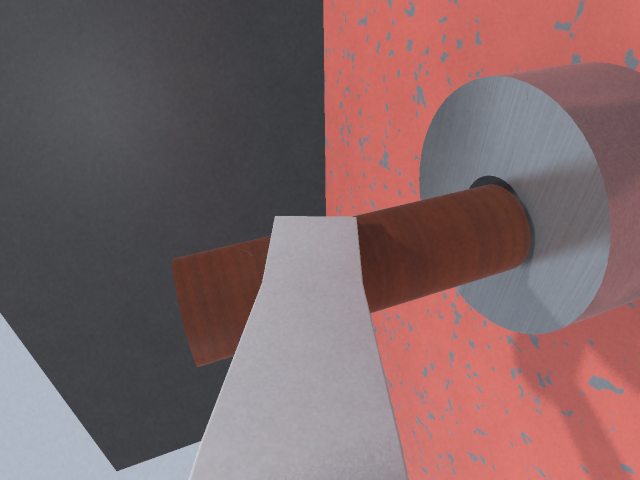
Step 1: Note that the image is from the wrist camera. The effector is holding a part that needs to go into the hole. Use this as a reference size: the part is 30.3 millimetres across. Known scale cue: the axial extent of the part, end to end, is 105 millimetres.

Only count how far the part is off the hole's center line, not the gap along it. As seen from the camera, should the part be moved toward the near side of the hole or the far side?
far
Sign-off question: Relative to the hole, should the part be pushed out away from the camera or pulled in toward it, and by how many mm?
Out away from the camera, 2.8 mm
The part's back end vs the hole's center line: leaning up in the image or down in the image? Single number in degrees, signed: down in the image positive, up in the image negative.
0
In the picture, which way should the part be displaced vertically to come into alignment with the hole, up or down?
Up
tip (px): x=495, y=227
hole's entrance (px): x=493, y=219
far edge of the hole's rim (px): x=467, y=226
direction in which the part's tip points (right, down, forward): [0.93, -0.23, 0.28]
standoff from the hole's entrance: 2.1 mm
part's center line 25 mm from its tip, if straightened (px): x=433, y=244
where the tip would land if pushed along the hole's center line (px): x=500, y=226
